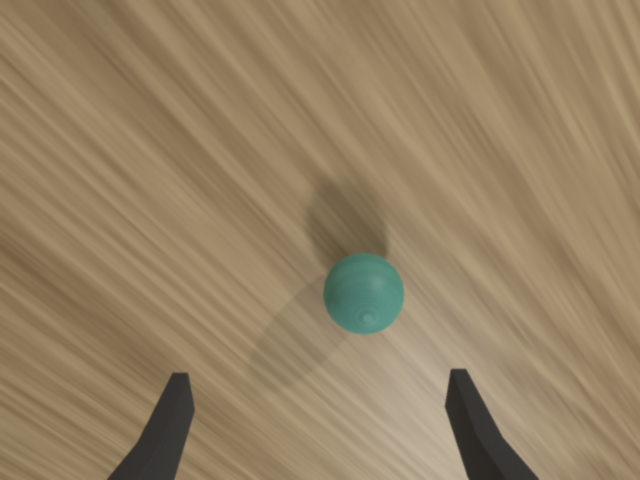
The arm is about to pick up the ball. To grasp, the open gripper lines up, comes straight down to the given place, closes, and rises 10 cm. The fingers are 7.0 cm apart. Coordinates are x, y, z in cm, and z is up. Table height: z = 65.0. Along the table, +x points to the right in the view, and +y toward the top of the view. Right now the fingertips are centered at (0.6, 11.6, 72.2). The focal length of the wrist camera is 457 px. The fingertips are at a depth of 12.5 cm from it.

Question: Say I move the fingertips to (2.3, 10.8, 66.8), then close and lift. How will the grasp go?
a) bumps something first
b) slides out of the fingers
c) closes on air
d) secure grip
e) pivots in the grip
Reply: d
